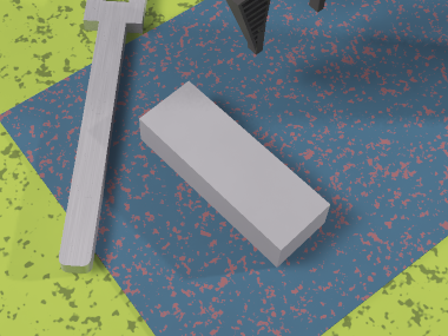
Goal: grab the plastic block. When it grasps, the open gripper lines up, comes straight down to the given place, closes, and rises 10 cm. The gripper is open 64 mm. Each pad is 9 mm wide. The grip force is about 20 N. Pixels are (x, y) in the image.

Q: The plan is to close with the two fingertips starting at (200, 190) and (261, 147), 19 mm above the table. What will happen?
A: It's held firmly, and lifts cleanly.
